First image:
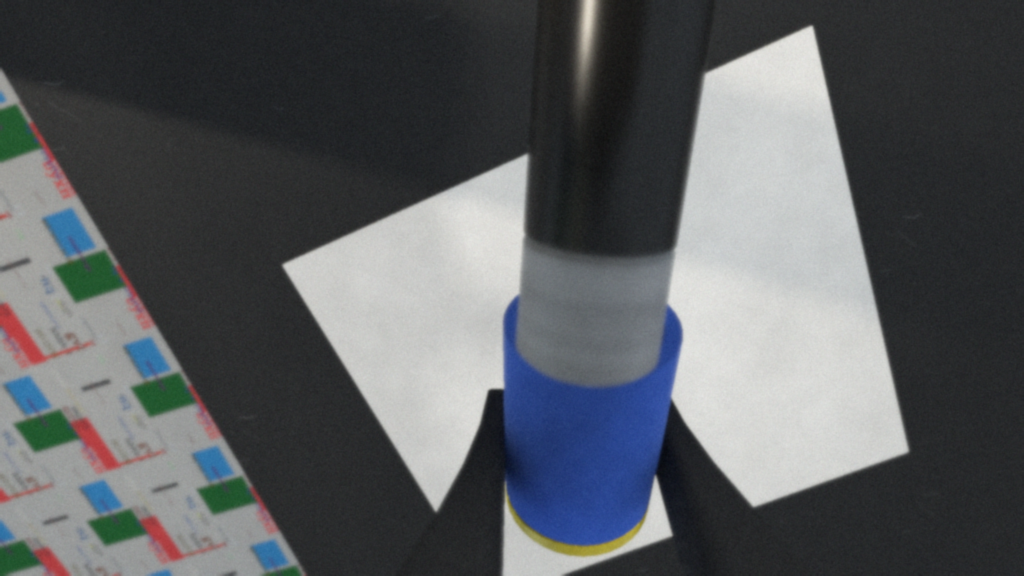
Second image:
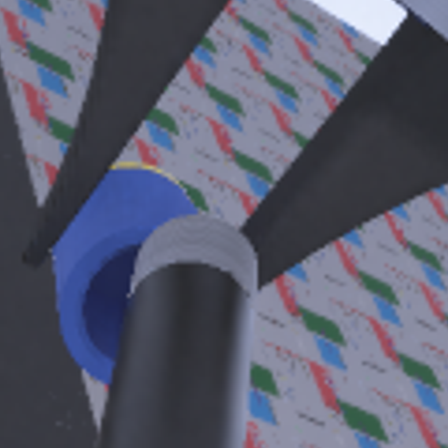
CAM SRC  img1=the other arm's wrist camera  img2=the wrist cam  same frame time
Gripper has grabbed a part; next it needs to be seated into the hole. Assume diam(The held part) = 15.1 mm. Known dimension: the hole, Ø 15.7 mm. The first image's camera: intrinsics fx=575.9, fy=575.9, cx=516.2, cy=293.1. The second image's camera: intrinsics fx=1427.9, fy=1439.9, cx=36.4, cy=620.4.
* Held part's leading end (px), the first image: (585, 355)
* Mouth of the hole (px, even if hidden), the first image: (591, 322)
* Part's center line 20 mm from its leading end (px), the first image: (606, 168)
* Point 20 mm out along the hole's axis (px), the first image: (606, 164)
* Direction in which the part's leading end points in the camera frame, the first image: [-0.06, 0.93, 0.36]
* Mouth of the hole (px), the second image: (144, 312)
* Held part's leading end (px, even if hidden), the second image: (196, 269)
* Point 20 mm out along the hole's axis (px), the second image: (159, 370)
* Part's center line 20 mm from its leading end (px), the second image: (185, 349)
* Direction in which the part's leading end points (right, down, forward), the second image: [0.15, -0.63, 0.76]
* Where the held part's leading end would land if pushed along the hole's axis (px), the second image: (195, 265)
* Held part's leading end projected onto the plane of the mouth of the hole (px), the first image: (584, 367)
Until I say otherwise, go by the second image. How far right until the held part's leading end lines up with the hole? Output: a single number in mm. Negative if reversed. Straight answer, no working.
-7.7
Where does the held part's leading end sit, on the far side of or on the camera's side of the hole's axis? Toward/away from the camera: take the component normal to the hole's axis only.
Camera's side
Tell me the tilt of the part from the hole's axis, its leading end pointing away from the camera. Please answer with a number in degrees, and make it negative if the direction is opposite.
-5
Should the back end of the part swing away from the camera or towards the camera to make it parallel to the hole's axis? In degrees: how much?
5° towards
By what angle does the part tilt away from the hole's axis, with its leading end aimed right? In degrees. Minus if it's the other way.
12
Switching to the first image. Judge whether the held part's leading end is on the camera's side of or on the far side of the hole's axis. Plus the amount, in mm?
8.5 mm to the camera's side
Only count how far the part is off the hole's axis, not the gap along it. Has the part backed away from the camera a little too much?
No
